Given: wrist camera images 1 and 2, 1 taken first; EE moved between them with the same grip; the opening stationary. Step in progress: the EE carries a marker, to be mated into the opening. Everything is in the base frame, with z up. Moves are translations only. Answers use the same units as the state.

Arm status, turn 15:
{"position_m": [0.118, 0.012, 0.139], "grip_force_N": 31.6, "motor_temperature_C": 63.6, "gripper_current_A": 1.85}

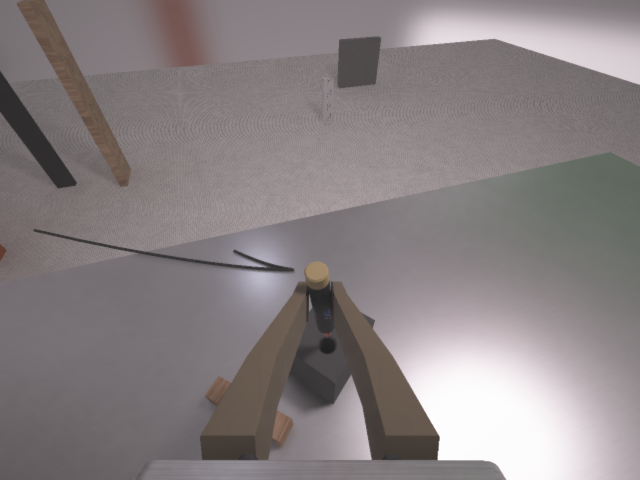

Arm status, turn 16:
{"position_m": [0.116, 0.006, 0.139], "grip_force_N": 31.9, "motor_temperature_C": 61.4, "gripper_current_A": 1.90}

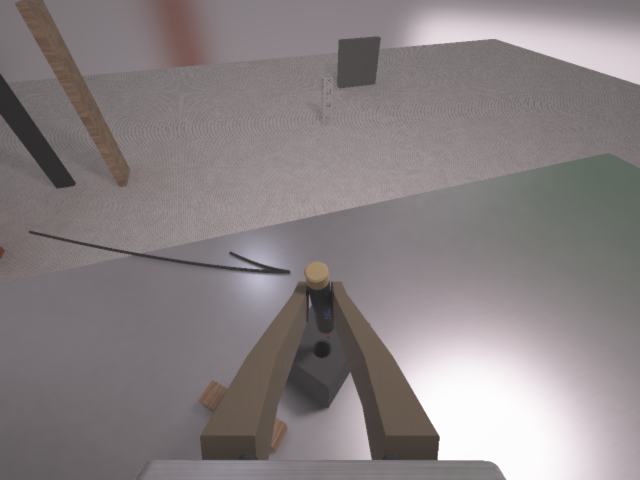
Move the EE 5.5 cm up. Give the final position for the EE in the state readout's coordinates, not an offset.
[0.116, 0.006, 0.194]
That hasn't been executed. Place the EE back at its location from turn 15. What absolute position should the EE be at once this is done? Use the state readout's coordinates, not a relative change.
[0.118, 0.012, 0.139]
